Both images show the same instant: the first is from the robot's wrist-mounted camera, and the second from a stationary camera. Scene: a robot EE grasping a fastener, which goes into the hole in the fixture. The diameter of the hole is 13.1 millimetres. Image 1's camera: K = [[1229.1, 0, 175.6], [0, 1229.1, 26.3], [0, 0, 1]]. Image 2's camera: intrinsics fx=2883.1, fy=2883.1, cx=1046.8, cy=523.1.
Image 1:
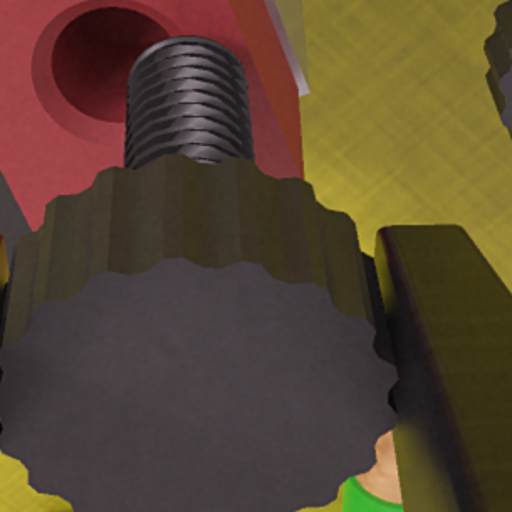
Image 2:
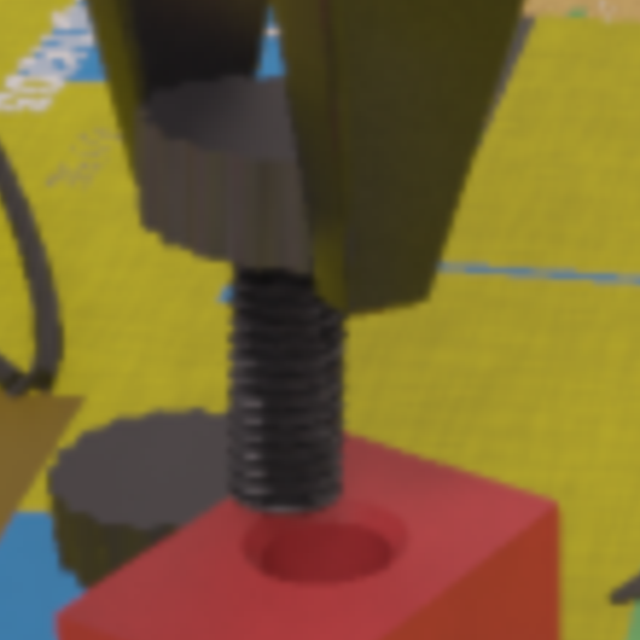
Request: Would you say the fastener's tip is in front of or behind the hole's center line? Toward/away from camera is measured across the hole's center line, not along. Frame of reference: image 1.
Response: In front

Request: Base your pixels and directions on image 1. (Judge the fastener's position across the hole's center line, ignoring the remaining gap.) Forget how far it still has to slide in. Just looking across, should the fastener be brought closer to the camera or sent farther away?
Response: farther away

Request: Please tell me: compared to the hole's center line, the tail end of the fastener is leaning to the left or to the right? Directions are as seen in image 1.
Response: Right

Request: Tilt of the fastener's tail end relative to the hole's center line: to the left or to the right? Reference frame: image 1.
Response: Right

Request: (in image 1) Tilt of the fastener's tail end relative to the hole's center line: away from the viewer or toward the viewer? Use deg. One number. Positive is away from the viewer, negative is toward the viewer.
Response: 7

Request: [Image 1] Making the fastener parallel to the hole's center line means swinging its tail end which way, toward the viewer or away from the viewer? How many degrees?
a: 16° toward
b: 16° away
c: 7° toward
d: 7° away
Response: c
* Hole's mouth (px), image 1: (113, 74)
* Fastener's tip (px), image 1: (187, 83)
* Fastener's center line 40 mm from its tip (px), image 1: (193, 410)
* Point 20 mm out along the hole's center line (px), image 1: (89, 180)
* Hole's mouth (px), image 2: (326, 540)
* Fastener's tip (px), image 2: (284, 494)
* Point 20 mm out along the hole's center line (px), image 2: (313, 367)
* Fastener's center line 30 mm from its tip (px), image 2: (290, 215)
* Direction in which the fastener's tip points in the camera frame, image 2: [-0.13, 0.91, 0.40]
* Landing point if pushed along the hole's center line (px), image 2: (285, 510)
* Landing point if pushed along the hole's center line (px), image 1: (188, 73)
